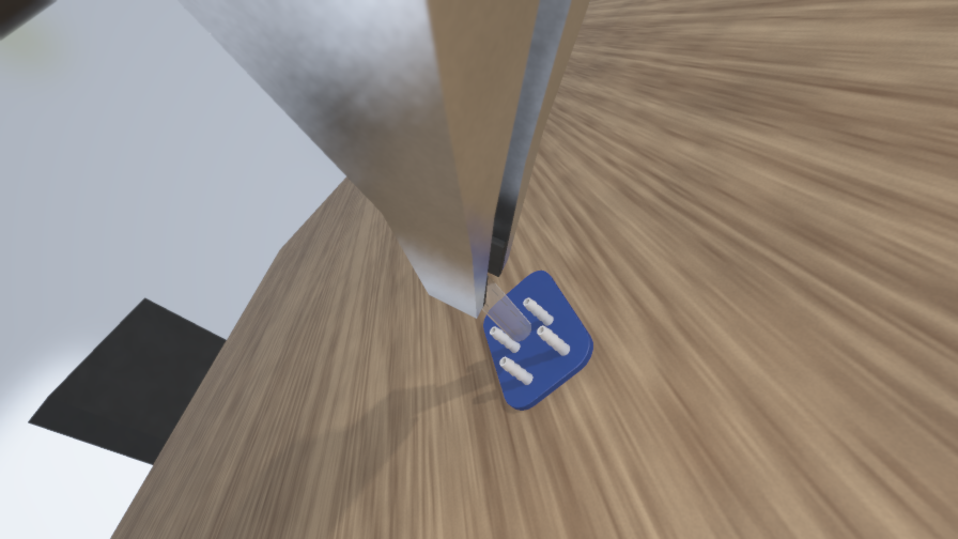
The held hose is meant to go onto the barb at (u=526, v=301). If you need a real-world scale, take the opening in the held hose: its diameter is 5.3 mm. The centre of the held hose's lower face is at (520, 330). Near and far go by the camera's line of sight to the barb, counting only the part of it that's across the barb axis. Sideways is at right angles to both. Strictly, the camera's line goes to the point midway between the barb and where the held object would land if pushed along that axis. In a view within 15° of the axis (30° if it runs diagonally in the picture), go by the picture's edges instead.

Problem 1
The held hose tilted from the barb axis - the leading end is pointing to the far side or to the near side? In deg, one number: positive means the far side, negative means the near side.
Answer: 13
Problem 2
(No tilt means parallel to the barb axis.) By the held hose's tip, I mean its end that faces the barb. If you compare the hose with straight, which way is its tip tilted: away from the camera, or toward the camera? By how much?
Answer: Away from the camera, 13 degrees
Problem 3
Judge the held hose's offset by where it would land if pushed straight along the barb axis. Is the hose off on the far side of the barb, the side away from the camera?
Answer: No
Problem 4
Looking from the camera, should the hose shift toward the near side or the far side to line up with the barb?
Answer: Far side
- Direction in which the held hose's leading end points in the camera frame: [0.52, 0.58, 0.63]
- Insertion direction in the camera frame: [0.68, 0.58, 0.45]
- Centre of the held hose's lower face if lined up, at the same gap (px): (525, 300)
